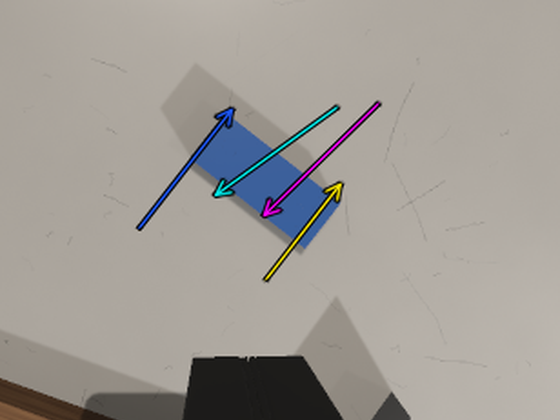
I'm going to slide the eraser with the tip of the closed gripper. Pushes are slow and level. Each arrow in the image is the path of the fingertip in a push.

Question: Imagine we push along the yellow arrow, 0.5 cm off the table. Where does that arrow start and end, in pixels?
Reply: From [266, 279] to [340, 184]

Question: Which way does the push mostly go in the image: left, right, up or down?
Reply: up

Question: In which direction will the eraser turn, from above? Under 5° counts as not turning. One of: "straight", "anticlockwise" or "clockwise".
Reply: anticlockwise
